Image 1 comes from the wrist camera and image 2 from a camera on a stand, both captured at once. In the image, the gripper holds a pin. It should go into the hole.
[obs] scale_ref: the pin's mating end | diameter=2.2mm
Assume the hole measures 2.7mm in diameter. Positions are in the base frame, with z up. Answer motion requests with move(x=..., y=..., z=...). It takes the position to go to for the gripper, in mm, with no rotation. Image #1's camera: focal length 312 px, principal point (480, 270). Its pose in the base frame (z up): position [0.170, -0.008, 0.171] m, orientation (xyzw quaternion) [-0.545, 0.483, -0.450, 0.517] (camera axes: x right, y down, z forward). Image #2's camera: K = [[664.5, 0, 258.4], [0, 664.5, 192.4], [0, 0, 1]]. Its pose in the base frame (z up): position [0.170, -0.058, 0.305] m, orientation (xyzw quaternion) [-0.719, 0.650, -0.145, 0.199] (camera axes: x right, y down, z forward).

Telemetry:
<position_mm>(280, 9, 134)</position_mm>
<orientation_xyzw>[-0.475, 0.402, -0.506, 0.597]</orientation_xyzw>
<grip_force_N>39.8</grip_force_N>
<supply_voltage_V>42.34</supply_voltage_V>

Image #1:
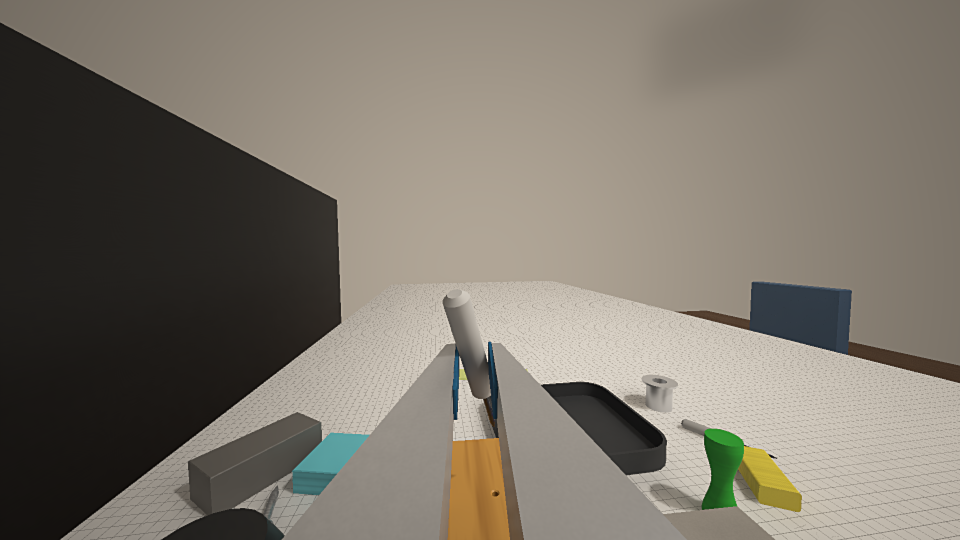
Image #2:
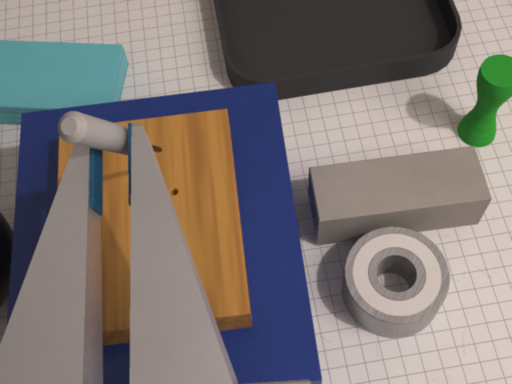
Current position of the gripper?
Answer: (280, 9, 134)

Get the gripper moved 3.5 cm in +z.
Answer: move(x=280, y=9, z=169)
